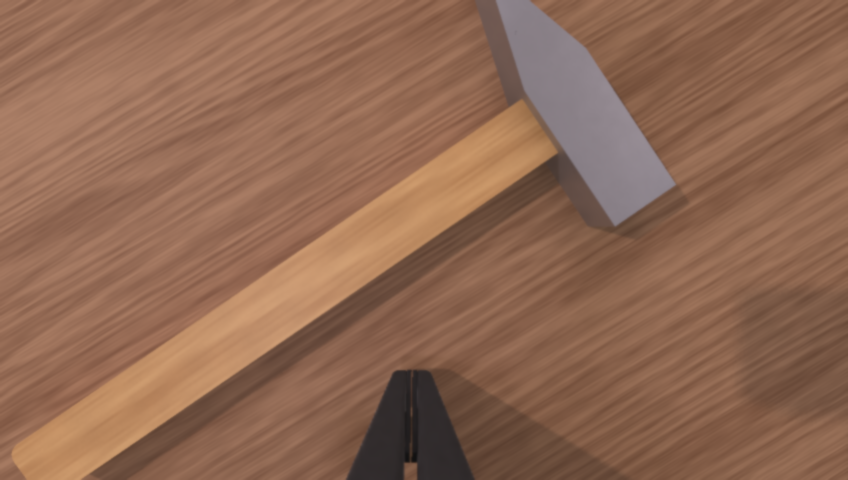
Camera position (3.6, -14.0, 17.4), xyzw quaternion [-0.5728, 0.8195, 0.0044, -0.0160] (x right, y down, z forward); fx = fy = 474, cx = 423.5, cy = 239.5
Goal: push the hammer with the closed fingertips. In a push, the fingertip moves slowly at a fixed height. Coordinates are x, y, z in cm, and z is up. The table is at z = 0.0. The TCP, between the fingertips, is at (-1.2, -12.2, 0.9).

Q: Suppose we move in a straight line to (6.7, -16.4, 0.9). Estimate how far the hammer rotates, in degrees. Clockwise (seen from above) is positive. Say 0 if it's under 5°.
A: 39

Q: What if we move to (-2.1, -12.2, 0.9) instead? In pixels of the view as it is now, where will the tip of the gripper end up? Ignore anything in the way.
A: (420, 398)

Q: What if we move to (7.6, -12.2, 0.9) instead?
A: (324, 137)

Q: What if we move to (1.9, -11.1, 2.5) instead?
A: (345, 310)

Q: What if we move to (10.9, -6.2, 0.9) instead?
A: (125, 104)
